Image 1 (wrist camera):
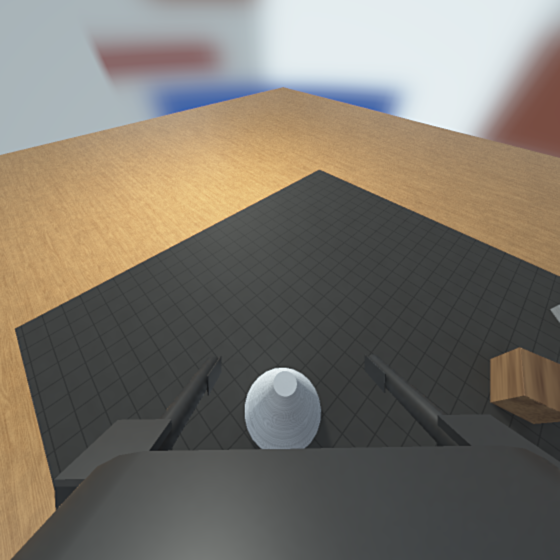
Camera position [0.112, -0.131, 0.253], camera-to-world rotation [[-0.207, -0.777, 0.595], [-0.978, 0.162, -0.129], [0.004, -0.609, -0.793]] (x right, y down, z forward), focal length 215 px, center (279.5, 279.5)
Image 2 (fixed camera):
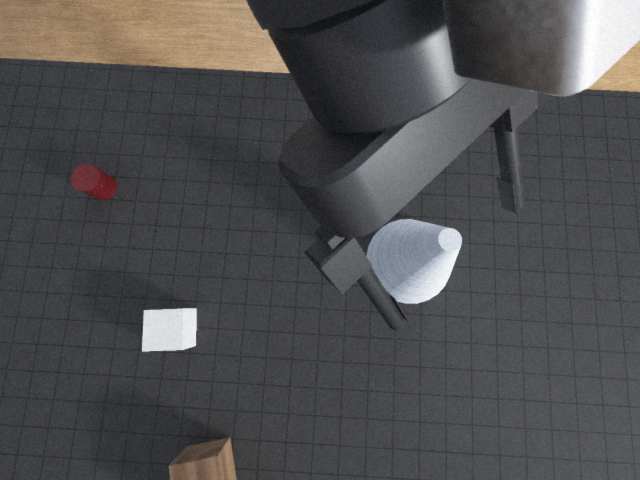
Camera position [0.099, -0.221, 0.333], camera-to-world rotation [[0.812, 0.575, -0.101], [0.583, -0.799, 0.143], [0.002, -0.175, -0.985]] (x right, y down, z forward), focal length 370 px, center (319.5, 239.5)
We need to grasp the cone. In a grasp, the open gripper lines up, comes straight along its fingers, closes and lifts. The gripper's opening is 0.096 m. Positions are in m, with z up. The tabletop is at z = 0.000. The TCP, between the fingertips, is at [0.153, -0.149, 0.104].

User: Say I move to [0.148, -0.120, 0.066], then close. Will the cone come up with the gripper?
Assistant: Yes
